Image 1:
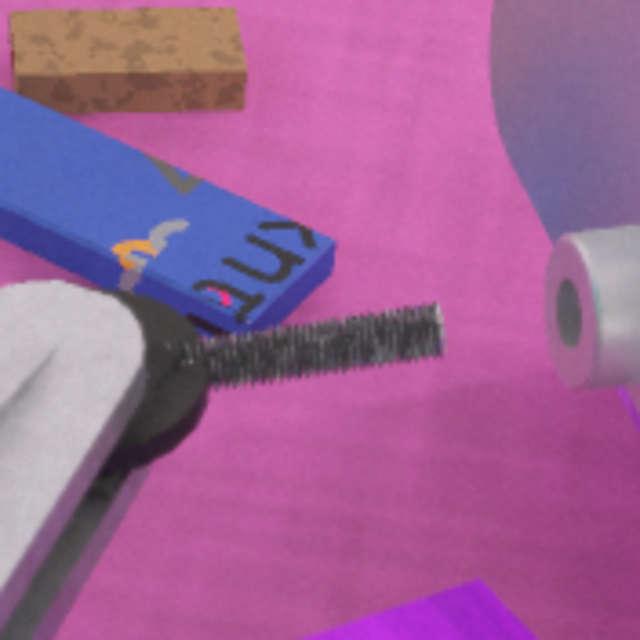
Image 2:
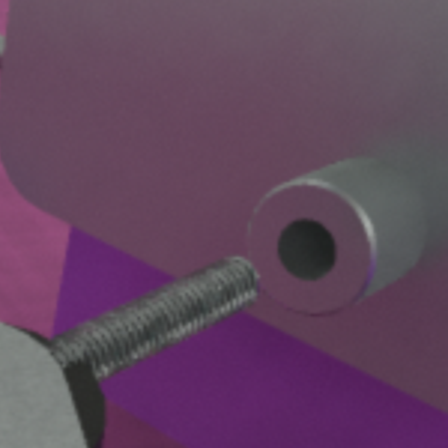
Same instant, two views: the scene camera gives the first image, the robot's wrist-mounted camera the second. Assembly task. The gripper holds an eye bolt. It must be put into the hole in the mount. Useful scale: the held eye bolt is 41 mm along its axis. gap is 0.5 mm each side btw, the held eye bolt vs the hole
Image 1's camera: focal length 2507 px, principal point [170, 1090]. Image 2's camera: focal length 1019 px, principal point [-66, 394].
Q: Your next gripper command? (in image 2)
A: Swing the eye bolt's back end 8.4° to the near side, pivoting on its tip. Then guide it straight in.
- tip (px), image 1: [439, 329]
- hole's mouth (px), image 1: [568, 314]
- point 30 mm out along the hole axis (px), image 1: [238, 358]
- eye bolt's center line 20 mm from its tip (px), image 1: [212, 364]
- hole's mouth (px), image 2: [306, 250]
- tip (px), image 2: [239, 281]
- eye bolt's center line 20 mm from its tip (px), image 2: [70, 362]
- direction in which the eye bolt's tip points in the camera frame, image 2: [0.80, -0.37, 0.46]
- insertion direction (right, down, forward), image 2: [0.74, -0.33, 0.59]
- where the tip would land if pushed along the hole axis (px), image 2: [309, 247]
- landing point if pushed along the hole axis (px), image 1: [570, 312]
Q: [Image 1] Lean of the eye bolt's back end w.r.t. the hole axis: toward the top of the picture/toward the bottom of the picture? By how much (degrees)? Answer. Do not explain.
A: down, 1.0°
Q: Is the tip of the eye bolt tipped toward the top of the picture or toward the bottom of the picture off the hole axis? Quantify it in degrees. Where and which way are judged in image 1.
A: up, 1.0°
